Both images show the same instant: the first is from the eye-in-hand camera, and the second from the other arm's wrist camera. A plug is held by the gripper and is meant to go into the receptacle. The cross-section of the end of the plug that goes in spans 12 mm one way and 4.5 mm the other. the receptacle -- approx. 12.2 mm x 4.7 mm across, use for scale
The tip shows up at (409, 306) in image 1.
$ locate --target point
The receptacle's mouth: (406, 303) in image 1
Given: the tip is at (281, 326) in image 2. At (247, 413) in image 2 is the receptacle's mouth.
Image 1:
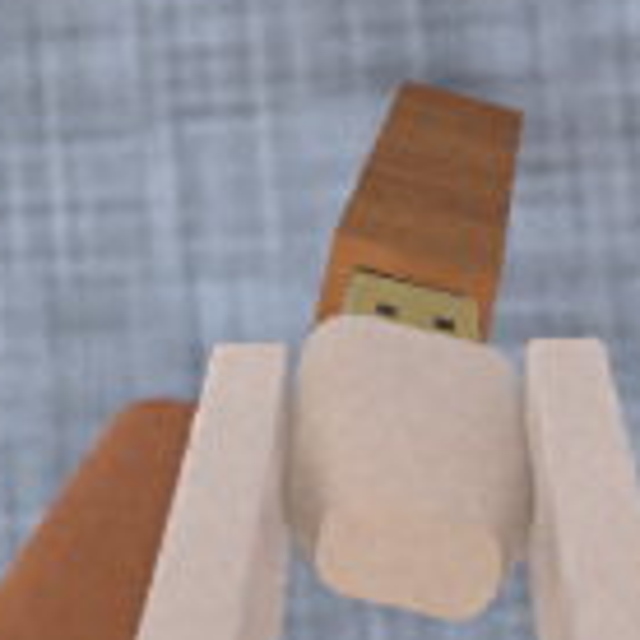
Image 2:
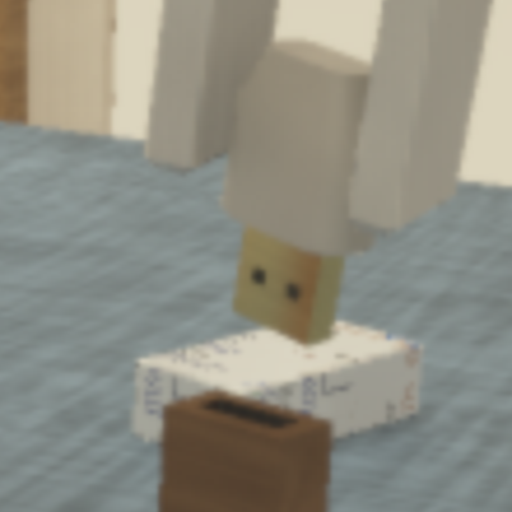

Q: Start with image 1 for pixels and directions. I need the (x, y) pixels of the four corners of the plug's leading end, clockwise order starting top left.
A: (353, 268), (476, 298), (464, 344), (341, 314)
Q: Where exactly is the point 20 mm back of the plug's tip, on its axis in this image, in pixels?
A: (408, 446)
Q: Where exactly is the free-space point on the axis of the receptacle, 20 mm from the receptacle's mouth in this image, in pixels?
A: (374, 414)
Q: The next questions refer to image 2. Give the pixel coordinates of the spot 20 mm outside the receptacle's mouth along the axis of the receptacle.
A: (257, 243)
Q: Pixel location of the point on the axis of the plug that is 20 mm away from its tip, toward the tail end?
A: (307, 160)
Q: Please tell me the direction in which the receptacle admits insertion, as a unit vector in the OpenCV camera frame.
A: [-0.06, 0.93, 0.37]
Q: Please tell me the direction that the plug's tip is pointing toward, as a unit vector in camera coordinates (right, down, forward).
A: [-0.15, 0.87, 0.47]
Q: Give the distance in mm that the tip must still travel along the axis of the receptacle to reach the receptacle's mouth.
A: 9.7 mm
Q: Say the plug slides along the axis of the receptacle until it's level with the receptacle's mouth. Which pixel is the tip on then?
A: (276, 406)
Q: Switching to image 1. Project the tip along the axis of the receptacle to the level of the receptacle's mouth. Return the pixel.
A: (421, 261)
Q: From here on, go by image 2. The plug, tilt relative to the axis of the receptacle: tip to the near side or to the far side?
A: far side
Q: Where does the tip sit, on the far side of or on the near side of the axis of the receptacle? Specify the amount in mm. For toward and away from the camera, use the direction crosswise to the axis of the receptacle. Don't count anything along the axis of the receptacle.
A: 3.3 mm to the far side
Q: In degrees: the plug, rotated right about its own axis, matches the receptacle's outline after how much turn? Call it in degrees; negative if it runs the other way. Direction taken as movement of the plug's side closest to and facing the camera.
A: 2
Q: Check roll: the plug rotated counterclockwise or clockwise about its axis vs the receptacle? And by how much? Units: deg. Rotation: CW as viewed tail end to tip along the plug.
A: 2° clockwise
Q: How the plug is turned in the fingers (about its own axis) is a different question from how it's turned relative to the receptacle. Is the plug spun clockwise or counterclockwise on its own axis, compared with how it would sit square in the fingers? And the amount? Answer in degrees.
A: 15° clockwise
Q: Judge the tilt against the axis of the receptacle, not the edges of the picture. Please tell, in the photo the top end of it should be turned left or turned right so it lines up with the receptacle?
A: left
